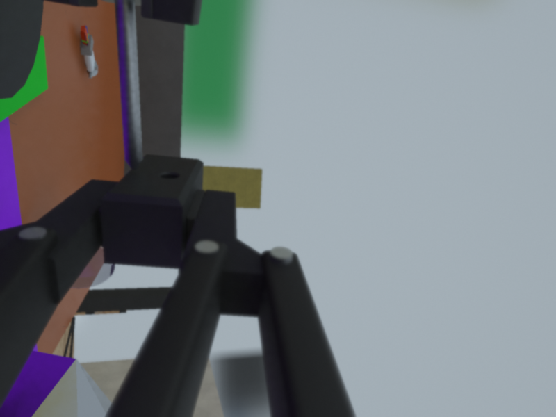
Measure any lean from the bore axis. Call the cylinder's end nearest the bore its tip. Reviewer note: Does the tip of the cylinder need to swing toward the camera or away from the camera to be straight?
The tip needs to swing 5° away from the camera.
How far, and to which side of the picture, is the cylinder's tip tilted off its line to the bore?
2° to the right
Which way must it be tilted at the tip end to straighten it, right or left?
left
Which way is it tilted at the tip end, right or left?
right
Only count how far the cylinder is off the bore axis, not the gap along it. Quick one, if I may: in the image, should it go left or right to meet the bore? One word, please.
right
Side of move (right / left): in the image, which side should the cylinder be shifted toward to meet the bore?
Right
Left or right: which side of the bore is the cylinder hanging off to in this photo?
left
